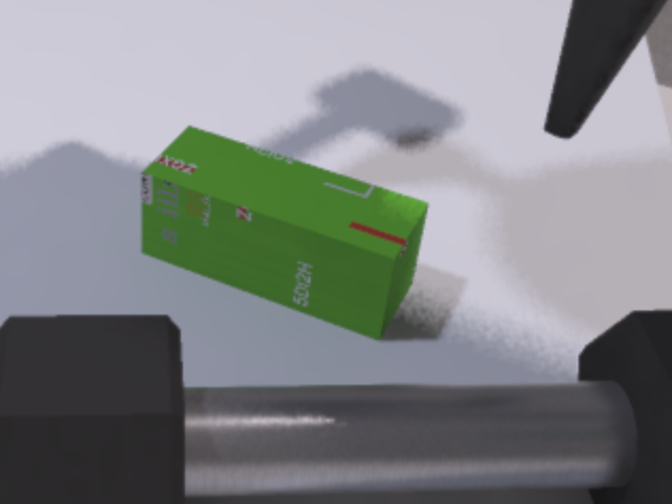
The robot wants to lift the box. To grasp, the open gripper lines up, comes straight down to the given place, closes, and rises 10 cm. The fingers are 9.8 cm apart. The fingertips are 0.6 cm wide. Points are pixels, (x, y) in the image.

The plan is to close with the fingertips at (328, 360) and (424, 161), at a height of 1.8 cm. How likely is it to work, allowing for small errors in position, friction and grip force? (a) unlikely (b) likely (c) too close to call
c
